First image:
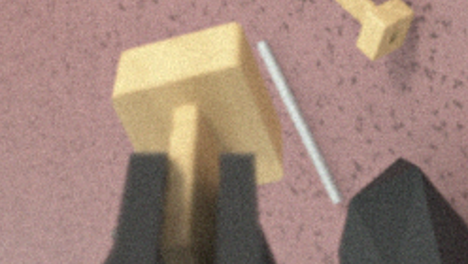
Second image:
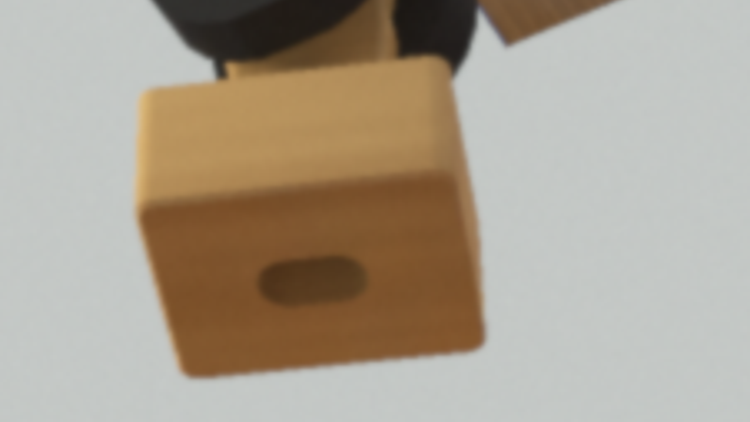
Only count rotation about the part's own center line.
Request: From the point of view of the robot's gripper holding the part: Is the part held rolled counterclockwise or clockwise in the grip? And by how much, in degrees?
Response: 19 deg counterclockwise

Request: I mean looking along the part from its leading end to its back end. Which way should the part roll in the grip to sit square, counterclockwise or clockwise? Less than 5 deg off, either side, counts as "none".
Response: Counterclockwise
